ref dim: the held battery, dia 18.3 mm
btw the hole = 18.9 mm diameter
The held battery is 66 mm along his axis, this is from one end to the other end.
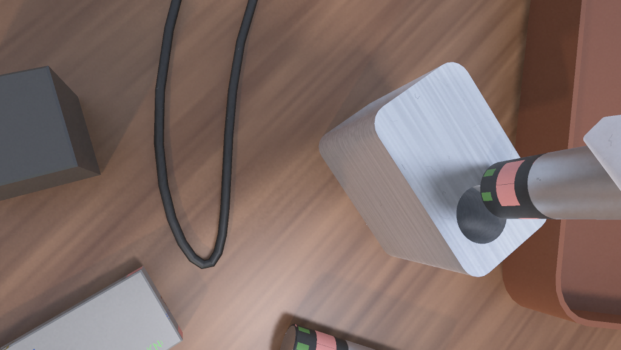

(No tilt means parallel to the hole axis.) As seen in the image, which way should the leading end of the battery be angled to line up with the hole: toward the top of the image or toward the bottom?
top
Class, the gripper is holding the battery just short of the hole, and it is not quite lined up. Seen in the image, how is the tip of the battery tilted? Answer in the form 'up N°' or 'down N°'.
down 2°
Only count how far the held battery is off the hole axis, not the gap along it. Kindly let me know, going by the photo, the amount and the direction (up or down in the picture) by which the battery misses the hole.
Up, 8 mm
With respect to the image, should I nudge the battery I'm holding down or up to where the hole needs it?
down
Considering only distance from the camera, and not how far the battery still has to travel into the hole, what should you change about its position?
Move it closer to the camera
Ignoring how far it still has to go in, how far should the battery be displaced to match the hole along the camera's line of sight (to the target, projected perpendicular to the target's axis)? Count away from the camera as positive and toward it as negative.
-5 mm
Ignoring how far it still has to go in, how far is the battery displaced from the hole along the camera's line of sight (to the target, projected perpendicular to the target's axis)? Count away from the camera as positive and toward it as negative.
+5 mm
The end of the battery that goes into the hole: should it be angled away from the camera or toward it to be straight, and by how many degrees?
Toward the camera, 3°
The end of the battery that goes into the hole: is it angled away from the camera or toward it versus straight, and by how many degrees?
Away from the camera, 3°
